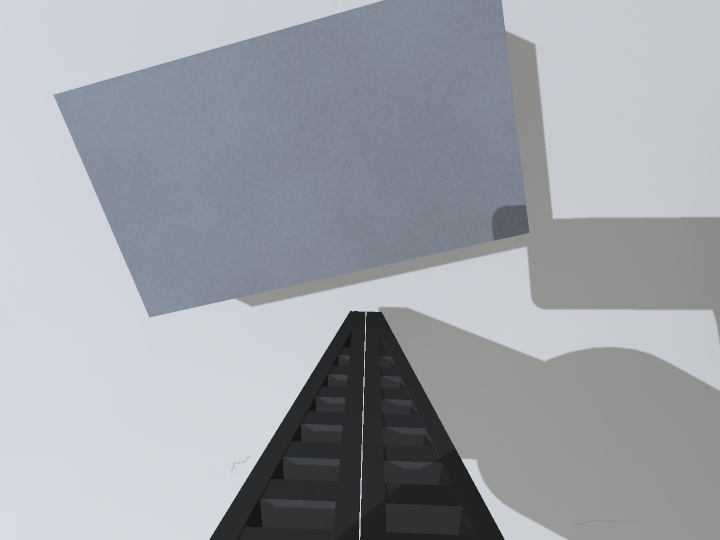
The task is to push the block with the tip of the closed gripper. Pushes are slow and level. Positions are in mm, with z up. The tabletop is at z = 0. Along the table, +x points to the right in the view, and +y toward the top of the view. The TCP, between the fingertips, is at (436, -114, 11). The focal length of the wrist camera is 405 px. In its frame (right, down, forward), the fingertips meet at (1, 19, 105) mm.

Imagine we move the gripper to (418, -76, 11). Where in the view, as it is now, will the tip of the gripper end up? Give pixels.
(287, 193)

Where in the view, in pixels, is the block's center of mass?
(309, 162)

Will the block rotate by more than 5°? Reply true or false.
true

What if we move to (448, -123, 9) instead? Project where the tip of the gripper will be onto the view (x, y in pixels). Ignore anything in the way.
(409, 370)

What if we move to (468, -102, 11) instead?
(493, 300)

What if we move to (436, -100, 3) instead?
(365, 281)

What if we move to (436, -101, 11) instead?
(365, 297)

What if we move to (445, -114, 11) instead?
(399, 342)
